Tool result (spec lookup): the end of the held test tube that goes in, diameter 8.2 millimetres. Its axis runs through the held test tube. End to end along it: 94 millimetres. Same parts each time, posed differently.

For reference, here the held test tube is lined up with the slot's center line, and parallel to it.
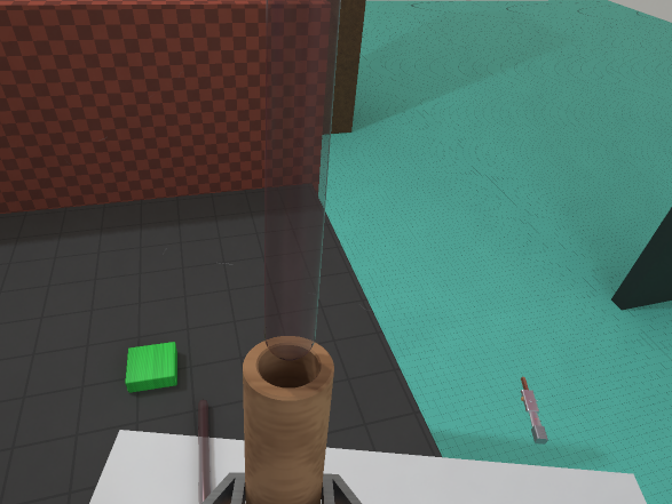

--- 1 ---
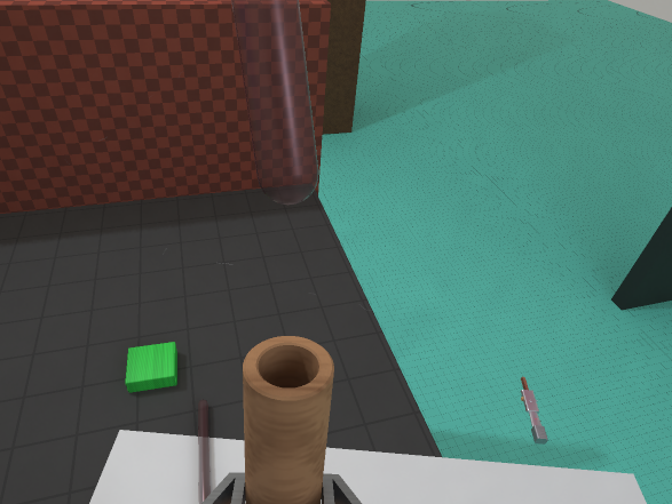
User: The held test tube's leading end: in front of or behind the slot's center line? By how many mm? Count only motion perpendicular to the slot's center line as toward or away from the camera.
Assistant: in front, 0.2 mm
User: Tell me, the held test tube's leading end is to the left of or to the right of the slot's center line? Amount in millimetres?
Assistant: left, 0.5 mm
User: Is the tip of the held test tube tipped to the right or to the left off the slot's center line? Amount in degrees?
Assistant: right, 10°

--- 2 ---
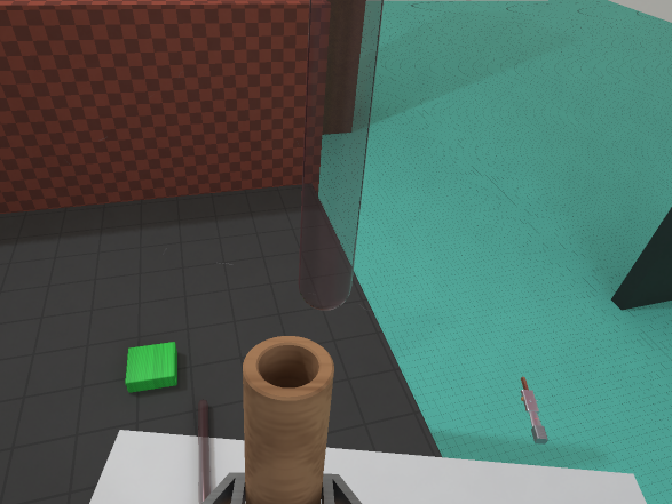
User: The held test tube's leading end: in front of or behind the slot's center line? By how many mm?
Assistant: behind, 2.0 mm
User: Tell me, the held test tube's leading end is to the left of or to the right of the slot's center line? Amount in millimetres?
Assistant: right, 5.0 mm
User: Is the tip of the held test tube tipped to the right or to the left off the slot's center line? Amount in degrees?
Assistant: 0°
